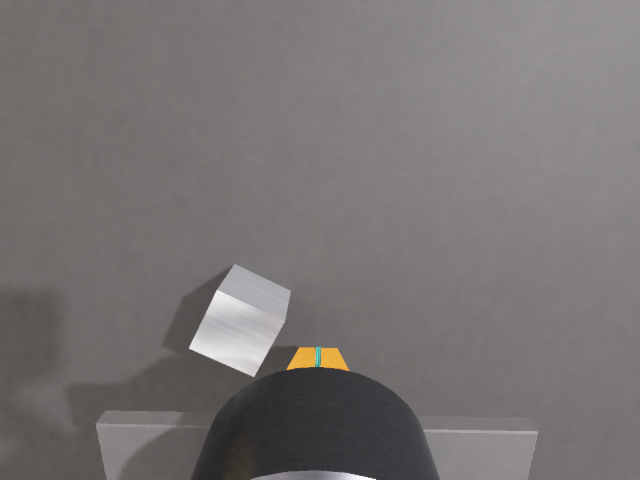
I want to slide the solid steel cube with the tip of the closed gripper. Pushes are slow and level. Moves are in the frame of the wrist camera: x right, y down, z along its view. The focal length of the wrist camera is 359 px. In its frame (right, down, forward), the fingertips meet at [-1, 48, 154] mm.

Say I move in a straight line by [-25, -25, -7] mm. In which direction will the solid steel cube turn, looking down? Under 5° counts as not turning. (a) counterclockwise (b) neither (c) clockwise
a

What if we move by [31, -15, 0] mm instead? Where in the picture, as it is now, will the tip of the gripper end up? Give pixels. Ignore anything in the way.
[390, 318]
